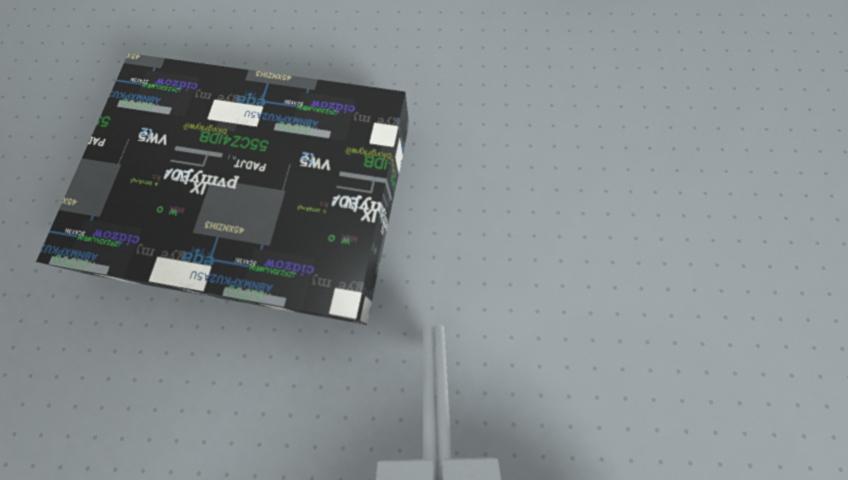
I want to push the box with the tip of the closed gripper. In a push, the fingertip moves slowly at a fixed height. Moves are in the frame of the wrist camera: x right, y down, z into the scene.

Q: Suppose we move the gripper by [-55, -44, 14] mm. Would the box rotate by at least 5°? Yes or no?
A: No

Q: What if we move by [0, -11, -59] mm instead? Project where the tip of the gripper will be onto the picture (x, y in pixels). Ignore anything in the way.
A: [440, 356]
